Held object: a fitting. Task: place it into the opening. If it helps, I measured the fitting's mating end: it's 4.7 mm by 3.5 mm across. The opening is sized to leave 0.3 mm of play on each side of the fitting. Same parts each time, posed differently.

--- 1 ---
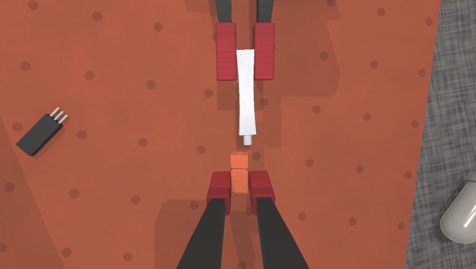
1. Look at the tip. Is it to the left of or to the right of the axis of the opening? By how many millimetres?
4.4 mm right
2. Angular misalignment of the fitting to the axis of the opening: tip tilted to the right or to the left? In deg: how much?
1.5 degrees right
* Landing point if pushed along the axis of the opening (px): (247, 149)

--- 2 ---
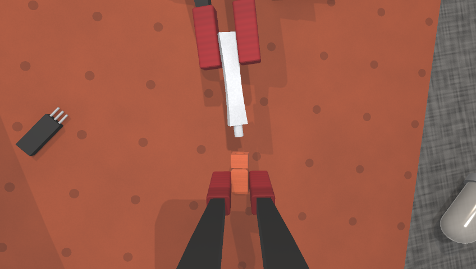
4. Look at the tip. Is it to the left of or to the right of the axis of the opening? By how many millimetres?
0.4 mm left
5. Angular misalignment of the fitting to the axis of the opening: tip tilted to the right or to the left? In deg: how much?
6.0 degrees right
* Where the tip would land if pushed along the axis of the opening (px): (239, 154)

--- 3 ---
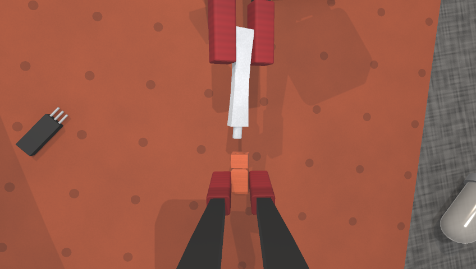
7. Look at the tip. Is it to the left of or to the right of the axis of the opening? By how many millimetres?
1.5 mm left
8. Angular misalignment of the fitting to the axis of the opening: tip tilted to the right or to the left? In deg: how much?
3.8 degrees left
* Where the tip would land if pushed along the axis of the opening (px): (237, 157)

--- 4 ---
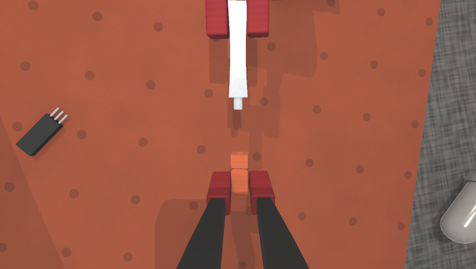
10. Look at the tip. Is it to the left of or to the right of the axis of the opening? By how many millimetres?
0.8 mm left
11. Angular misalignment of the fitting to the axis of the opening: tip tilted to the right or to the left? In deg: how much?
0.3 degrees left
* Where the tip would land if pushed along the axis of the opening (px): (238, 154)

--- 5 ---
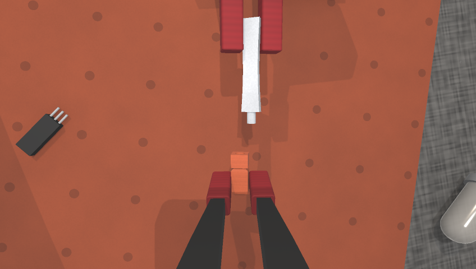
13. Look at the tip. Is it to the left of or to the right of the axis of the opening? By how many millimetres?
6.3 mm right
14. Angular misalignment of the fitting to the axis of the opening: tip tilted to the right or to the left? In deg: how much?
0.0 degrees
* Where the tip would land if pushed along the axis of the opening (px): (251, 153)

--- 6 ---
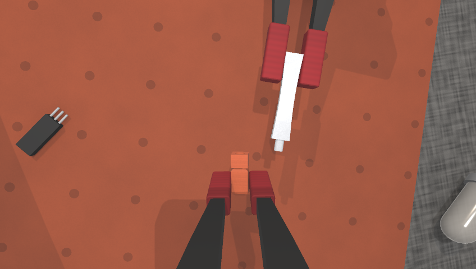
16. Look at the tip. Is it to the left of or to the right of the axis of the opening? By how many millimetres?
20.9 mm right
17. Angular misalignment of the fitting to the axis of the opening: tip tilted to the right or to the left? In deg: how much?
8.7 degrees left
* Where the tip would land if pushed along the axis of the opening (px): (278, 153)

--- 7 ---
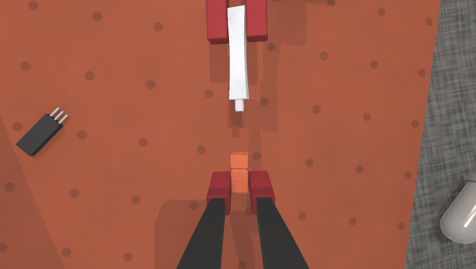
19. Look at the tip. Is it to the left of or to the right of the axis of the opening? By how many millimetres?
0.1 mm left
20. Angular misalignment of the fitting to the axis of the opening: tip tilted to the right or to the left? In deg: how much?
0.9 degrees right
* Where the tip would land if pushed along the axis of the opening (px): (239, 153)

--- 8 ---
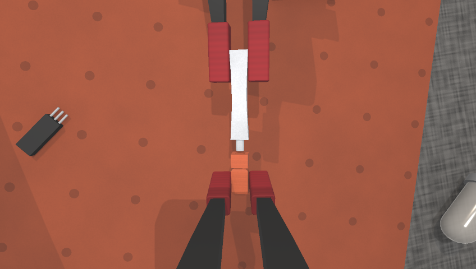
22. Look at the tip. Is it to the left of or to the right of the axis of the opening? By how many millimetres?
0.0 mm
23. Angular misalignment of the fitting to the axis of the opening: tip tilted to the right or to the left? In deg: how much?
0.0 degrees
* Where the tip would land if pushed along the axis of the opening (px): (240, 153)
